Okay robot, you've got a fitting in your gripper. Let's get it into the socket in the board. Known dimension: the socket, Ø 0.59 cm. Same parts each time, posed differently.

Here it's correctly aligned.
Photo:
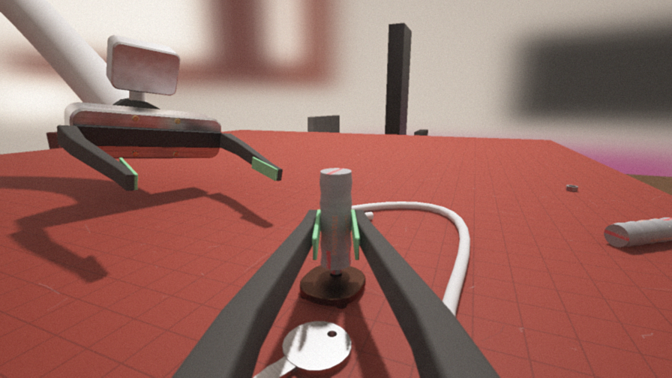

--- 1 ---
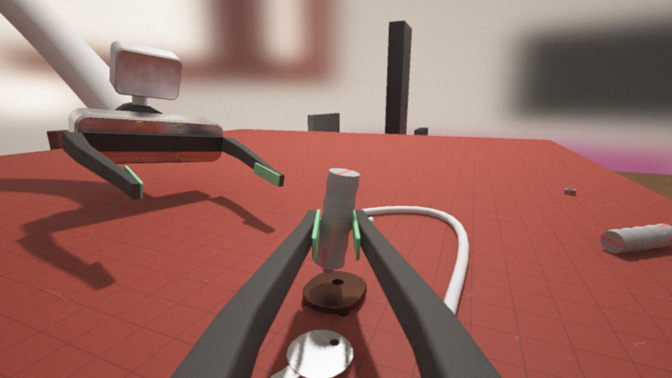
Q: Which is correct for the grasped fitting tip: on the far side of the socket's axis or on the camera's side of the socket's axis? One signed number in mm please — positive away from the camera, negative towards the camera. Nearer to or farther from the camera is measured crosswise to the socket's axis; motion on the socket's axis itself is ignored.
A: -2
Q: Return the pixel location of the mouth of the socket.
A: (337, 281)
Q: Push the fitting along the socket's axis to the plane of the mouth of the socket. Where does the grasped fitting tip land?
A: (328, 284)

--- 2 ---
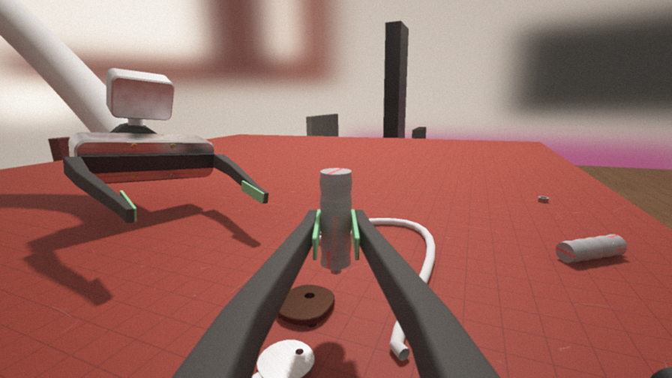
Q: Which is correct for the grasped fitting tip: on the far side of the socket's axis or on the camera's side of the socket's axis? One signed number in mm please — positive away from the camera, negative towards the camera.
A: -20
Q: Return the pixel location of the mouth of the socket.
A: (309, 295)
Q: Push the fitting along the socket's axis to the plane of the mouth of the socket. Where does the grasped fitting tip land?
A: (336, 316)

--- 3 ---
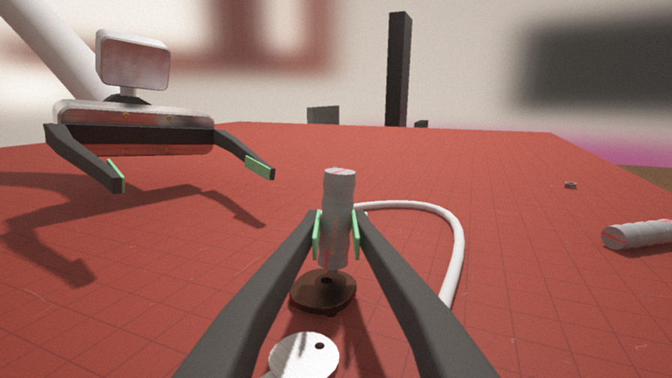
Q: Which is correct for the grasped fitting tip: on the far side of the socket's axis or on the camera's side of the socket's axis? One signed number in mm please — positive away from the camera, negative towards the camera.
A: 3
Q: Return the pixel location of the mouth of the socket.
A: (326, 280)
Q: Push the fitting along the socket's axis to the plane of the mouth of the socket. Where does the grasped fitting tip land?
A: (332, 276)

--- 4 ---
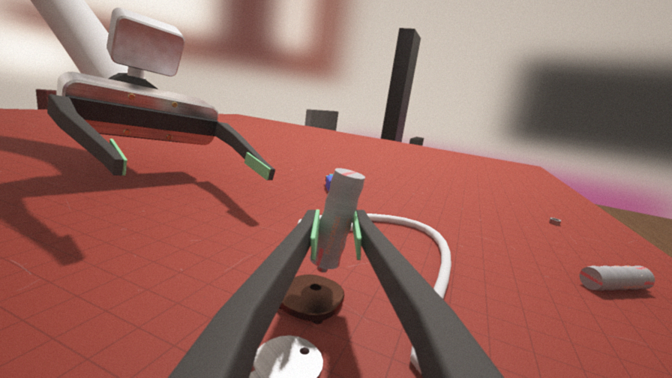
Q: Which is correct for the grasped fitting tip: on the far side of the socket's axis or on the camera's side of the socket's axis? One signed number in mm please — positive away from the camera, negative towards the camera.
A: 2
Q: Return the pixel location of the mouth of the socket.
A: (315, 286)
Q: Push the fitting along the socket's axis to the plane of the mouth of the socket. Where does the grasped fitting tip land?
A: (319, 285)

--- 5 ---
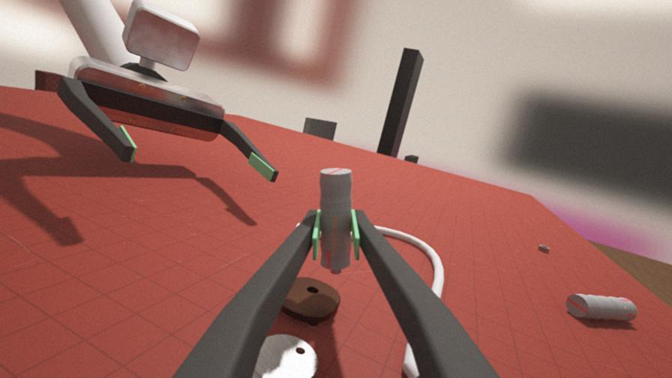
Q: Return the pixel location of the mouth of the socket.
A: (312, 289)
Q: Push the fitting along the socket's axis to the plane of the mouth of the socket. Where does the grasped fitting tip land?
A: (330, 293)

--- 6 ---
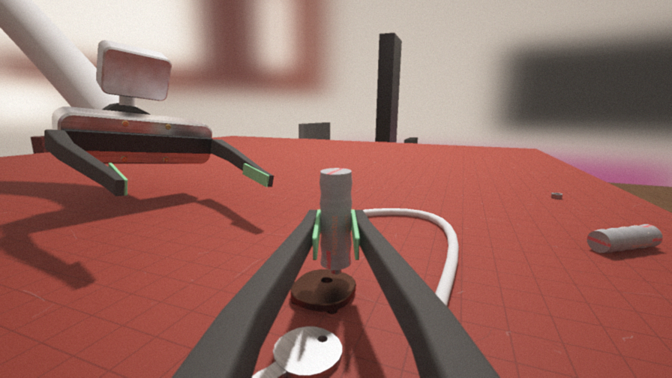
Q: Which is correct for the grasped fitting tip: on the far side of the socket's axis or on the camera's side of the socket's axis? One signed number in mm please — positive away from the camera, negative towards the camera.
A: 0
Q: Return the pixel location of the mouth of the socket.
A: (326, 279)
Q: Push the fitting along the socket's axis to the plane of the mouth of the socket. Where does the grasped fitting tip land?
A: (335, 280)

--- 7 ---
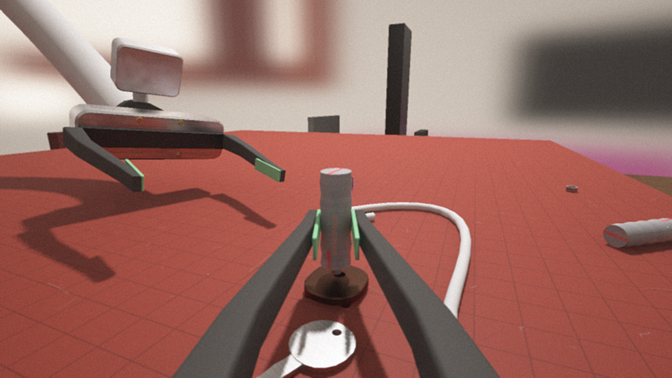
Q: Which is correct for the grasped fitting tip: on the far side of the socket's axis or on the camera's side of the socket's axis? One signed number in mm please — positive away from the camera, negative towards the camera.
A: -3
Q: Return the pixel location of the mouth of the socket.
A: (339, 274)
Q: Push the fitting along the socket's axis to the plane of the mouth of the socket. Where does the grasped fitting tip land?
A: (335, 276)
